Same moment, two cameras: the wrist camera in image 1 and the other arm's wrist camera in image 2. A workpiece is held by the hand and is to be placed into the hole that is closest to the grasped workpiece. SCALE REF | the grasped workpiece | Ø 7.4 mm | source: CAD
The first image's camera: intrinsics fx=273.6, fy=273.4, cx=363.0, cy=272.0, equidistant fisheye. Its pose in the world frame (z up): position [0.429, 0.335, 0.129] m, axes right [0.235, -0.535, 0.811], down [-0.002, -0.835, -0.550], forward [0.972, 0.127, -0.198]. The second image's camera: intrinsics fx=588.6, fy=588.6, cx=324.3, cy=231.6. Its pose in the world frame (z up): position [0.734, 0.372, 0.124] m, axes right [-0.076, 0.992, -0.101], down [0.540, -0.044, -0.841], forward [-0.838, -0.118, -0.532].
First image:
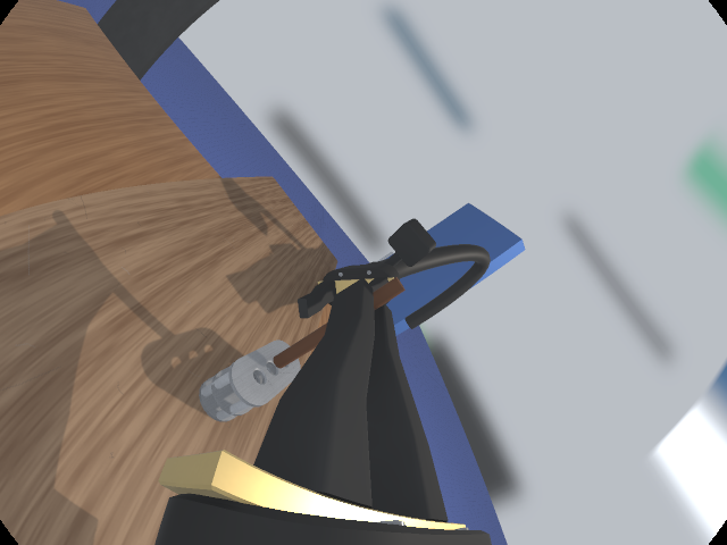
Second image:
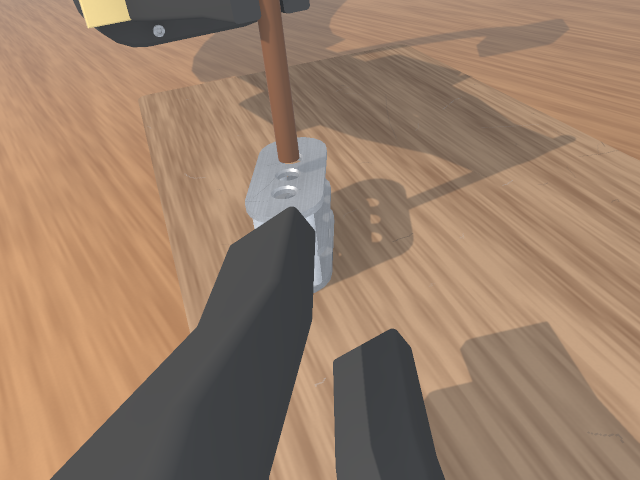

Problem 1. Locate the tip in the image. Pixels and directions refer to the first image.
(278, 362)
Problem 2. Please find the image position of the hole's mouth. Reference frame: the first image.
(272, 367)
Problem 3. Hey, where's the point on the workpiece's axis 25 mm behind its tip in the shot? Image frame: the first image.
(312, 341)
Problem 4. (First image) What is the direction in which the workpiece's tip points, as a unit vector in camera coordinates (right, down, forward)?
[-0.81, 0.56, 0.18]
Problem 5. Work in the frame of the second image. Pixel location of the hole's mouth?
(288, 174)
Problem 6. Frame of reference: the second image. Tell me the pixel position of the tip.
(289, 158)
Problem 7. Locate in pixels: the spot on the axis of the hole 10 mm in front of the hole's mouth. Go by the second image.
(284, 148)
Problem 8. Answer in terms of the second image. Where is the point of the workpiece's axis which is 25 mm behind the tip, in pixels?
(279, 88)
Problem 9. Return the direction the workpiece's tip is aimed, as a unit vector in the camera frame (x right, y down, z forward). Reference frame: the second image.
[0.09, 0.83, 0.55]
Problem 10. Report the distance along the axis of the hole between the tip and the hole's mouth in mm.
5.9 mm
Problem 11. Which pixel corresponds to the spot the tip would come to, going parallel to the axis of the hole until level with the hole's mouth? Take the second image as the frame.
(291, 173)
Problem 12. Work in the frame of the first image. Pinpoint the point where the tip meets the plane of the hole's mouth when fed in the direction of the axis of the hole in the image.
(270, 366)
